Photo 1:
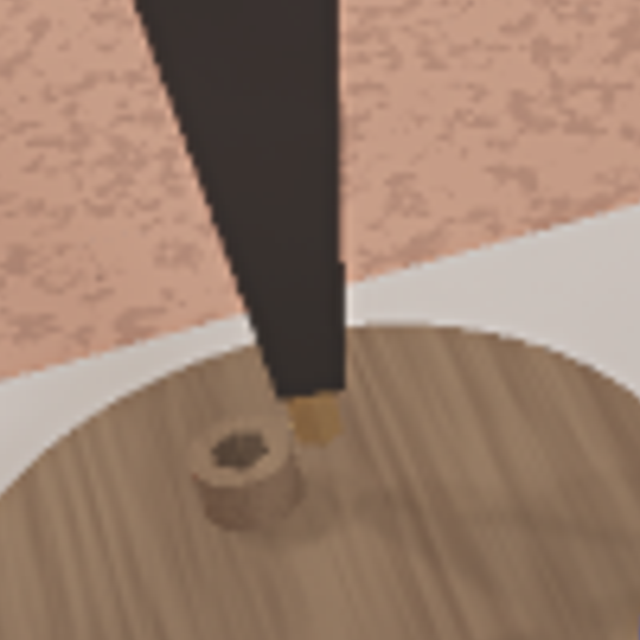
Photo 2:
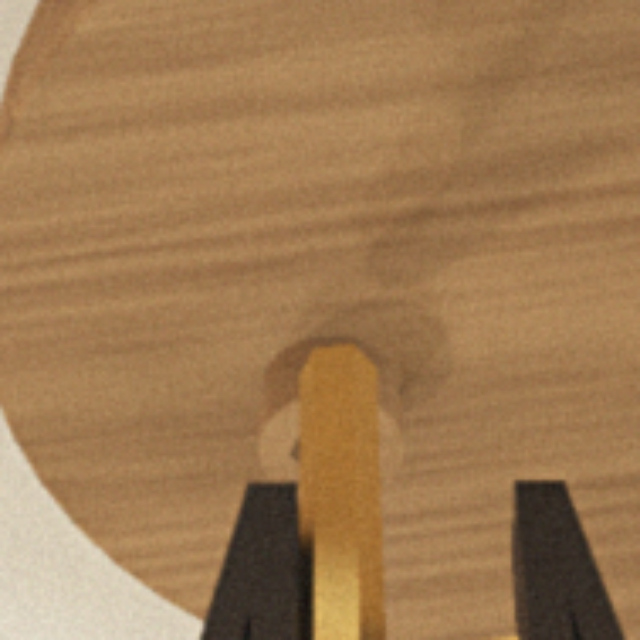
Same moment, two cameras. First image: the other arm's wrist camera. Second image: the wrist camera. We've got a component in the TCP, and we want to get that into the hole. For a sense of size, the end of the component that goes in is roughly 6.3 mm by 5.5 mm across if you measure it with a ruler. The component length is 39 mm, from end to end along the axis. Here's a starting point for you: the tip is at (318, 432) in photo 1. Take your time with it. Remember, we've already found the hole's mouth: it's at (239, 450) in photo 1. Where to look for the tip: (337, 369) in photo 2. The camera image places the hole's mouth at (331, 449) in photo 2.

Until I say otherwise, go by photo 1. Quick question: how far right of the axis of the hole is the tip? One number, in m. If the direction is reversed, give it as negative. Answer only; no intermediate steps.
0.0093
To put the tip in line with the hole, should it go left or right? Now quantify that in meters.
left, 0.0093 m
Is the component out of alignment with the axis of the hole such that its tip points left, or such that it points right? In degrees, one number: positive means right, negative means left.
0
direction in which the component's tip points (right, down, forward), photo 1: [0.06, 0.70, 0.71]
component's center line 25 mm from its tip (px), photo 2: (341, 588)
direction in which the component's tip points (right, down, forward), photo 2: [-0.01, -0.66, 0.75]
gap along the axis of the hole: 0.0010 m
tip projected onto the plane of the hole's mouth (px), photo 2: (337, 362)
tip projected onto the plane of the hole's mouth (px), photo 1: (320, 437)
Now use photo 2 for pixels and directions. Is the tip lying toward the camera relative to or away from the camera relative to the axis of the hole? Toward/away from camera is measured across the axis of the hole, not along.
toward
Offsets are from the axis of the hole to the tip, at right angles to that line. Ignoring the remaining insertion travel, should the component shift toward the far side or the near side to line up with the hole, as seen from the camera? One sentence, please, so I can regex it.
It should shift toward the far side.
